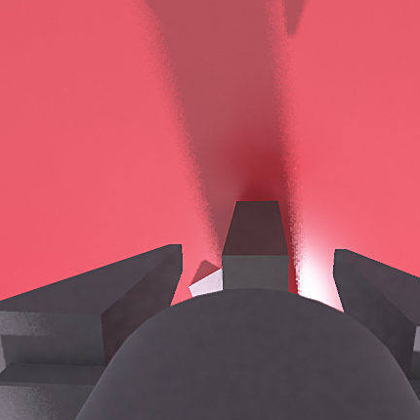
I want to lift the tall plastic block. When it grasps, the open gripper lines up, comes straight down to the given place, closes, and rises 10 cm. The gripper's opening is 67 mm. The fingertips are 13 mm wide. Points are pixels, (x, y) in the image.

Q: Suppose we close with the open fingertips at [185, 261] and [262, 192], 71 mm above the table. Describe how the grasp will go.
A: It slips out as the fingers close.
